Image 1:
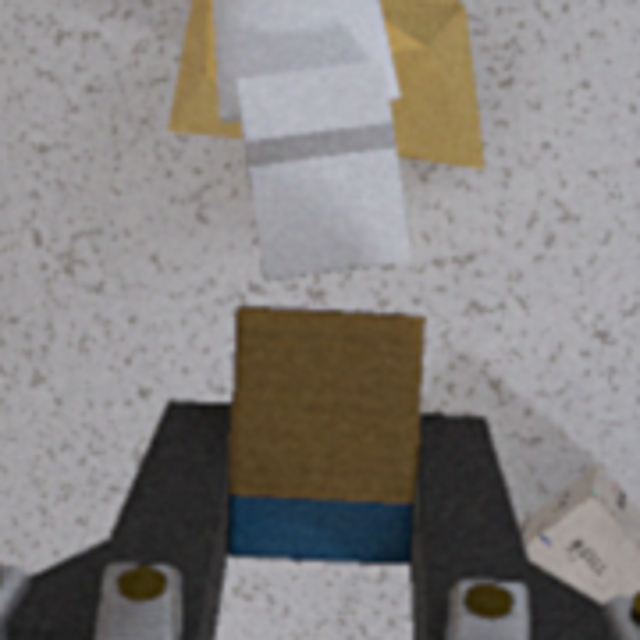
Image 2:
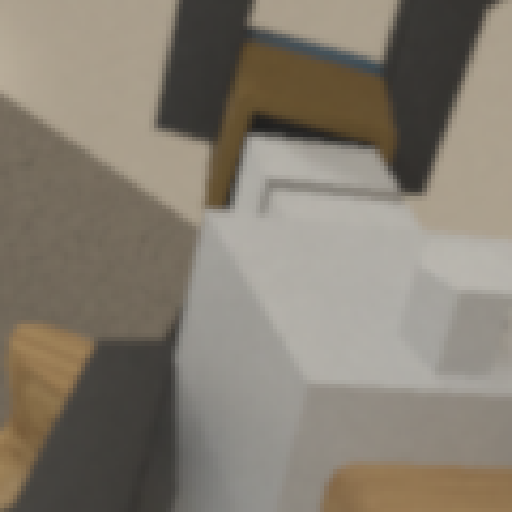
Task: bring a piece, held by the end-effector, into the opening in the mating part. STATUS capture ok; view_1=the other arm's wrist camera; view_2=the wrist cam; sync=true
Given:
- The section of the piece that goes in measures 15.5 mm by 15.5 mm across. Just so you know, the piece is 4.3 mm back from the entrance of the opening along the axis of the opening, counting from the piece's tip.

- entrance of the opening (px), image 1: x=331, y=310
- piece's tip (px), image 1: x=333, y=272
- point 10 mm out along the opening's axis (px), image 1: x=336, y=220
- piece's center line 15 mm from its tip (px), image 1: x=314, y=139
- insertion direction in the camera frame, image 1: [-0.05, 0.99, 0.13]
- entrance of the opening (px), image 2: x=297, y=184
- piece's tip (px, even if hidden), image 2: x=297, y=198
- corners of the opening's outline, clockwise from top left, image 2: x=252, y=109, x=378, y=143, x=339, y=254, x=217, y=224
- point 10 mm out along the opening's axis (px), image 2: x=298, y=219
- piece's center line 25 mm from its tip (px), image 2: x=345, y=304
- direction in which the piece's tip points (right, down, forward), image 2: [-0.26, -0.58, 0.77]
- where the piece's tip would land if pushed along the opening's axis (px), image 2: x=296, y=184
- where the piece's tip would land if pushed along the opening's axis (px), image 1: x=331, y=310
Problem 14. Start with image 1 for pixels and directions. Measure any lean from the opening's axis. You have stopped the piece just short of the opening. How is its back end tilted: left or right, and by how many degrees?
Left, 11°
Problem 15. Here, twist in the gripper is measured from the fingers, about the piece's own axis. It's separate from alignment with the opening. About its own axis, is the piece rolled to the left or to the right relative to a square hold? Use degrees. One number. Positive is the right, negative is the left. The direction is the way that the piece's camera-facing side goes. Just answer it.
-13
